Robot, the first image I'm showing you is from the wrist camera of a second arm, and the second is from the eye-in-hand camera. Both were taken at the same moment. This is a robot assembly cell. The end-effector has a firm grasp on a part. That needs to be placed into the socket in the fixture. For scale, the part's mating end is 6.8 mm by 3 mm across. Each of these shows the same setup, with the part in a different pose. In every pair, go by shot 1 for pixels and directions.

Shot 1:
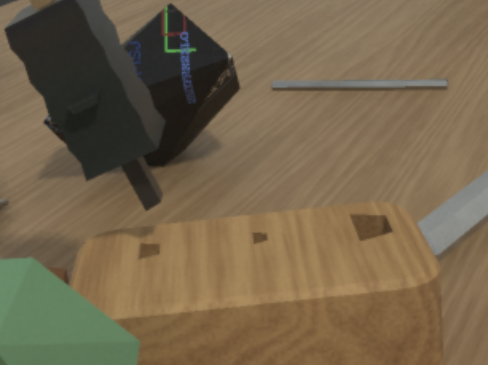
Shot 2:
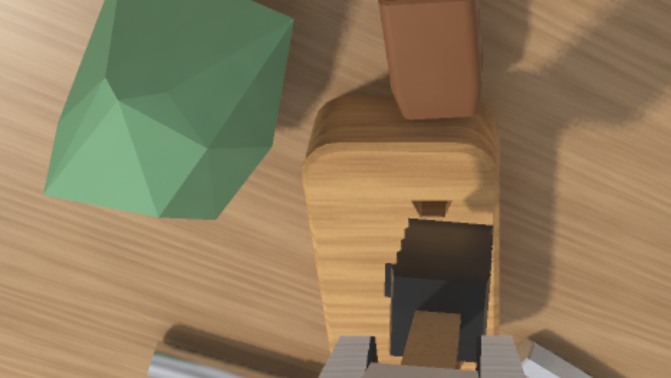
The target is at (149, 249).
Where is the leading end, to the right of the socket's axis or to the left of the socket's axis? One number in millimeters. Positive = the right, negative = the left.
2.3
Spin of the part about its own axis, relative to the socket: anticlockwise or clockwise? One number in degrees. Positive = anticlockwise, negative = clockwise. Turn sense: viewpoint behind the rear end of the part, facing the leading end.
-4.6
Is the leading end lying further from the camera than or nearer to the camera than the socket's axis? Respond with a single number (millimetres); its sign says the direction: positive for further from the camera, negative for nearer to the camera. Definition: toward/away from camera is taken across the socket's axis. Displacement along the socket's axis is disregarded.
3.8
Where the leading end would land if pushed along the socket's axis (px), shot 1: (160, 240)

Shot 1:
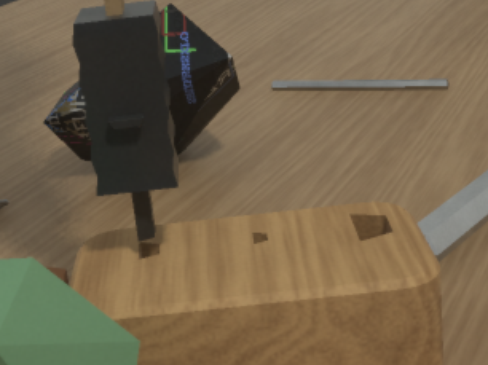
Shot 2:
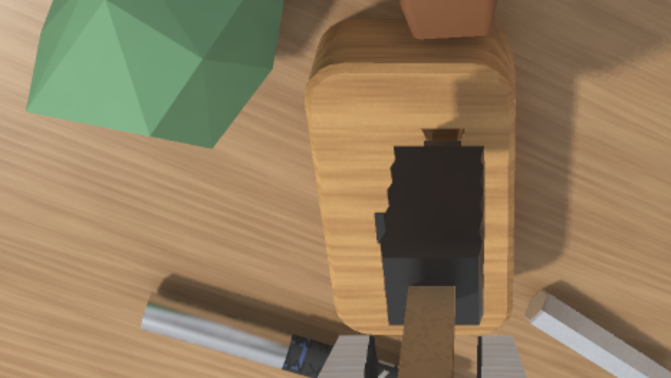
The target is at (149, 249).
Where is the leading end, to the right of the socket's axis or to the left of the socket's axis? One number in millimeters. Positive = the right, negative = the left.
0.0
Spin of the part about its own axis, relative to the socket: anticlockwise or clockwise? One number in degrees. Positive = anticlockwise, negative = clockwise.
0.0
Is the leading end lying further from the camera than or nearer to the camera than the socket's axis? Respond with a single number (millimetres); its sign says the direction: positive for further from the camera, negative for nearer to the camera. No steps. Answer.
0.0
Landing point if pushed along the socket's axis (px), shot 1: (149, 249)

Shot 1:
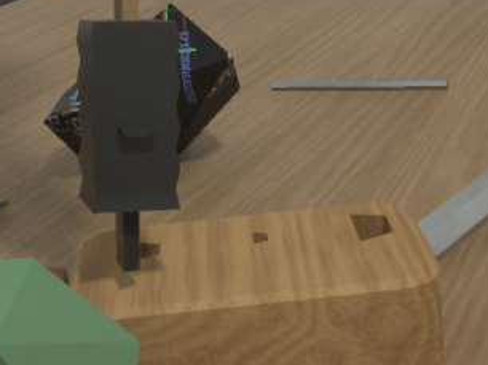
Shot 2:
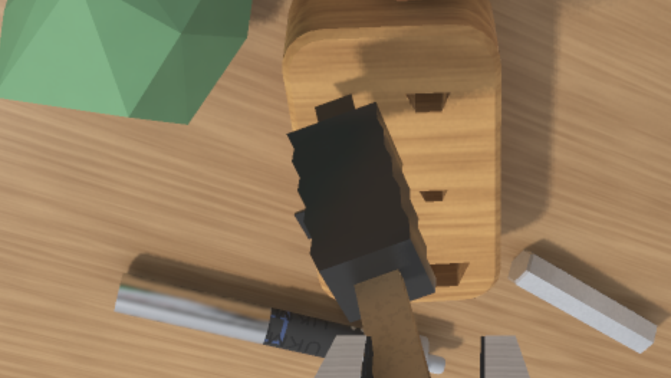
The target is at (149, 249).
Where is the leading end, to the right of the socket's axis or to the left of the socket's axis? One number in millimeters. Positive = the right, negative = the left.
-4.1
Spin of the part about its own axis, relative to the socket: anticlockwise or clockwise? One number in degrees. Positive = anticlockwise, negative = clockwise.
14.6
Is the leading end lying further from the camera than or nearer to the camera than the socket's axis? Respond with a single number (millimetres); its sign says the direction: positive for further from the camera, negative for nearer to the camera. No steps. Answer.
-15.7
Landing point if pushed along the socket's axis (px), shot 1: (131, 287)

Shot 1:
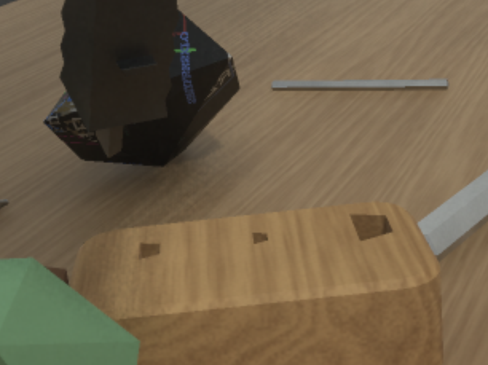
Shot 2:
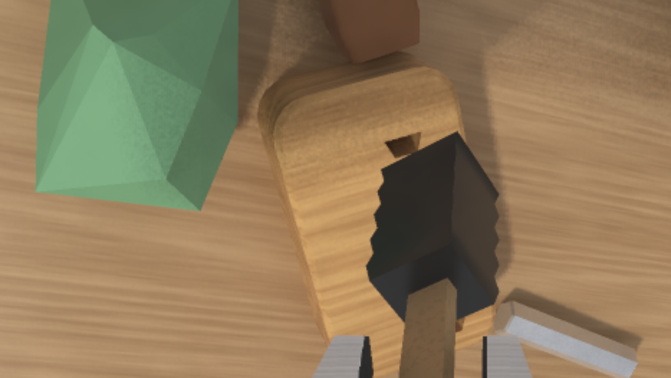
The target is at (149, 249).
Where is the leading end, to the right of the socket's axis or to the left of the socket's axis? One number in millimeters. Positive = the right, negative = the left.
-4.5
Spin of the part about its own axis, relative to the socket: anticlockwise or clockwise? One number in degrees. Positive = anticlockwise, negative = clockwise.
22.7
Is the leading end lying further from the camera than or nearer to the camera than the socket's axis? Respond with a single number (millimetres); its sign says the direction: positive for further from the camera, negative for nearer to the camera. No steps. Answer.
2.4
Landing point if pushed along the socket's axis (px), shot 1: (124, 248)
